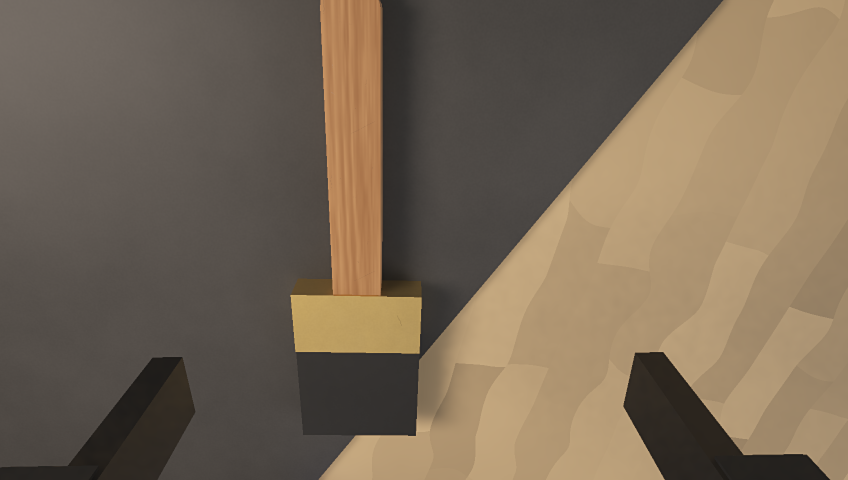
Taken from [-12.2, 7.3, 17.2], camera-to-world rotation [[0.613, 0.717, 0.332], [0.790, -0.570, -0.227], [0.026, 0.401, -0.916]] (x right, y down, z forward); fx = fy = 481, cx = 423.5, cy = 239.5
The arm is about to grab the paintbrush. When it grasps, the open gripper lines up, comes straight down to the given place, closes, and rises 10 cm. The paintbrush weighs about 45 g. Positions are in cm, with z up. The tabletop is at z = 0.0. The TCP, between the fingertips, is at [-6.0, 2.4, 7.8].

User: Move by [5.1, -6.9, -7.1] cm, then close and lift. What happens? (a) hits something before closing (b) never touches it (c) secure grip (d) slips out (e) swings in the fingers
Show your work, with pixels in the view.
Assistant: Open fingertips: [239, 424] and [479, 421]
Their height above the table: 0.7 cm
Way in: clear.
The fingers overlap it by 0.5 cm from their tips.
Width at the pads: 4.9 cm
Once gripped, the pads press on it head-on.
Weight: about 45 g
Center of mass: [358, 291], 6.5 cm horizontally from the middle of where it's gripped
The pads can hold that.
Answer: c

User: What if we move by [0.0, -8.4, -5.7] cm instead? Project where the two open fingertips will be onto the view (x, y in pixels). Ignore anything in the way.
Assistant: [105, 392] and [380, 389]

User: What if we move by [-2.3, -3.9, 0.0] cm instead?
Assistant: [9, 405] and [446, 400]
